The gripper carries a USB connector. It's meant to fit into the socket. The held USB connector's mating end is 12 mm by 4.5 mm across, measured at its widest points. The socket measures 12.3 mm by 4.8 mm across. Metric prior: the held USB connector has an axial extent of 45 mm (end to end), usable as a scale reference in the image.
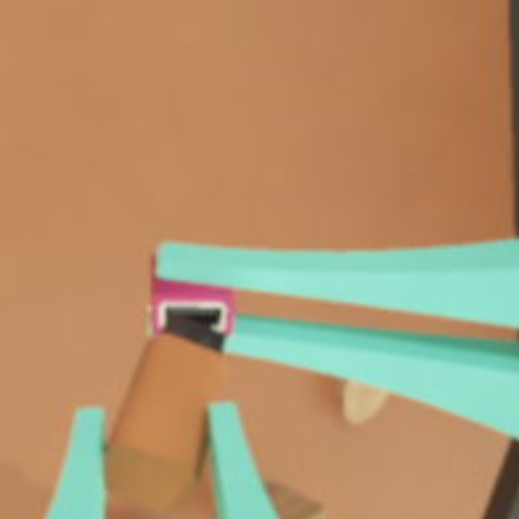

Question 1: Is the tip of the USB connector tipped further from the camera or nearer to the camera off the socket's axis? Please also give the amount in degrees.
2.5° nearer

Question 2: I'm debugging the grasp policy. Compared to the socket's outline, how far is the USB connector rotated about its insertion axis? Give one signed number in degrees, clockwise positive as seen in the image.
16.4°

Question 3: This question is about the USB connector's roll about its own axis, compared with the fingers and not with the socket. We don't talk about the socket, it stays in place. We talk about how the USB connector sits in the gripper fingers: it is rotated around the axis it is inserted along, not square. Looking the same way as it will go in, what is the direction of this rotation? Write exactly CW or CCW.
CW

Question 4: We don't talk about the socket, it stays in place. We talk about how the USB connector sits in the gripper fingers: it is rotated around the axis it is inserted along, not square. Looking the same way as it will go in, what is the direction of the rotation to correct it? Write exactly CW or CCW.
CCW

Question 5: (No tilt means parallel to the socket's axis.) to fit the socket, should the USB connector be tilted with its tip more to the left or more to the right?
left

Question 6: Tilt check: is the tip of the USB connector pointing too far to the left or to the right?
right

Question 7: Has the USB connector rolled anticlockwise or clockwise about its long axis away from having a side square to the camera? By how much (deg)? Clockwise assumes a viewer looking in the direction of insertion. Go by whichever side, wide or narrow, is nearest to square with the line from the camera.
3.8° clockwise

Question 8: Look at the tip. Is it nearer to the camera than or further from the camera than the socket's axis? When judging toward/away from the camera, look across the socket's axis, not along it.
Nearer
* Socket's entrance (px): (192, 316)
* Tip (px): (194, 331)
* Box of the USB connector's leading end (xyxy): [161, 310, 228, 351]
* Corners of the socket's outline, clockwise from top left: (164, 305), (222, 306), (221, 327), (163, 326)
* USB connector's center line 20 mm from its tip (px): (176, 388)
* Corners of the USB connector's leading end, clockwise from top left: (168, 310), (228, 332), (220, 351), (161, 329)
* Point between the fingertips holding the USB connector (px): (156, 431)
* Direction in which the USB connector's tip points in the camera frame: [0.17, -0.54, 0.82]
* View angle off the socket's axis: 25.5°
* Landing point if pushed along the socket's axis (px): (189, 289)
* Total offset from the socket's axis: 6.3 mm
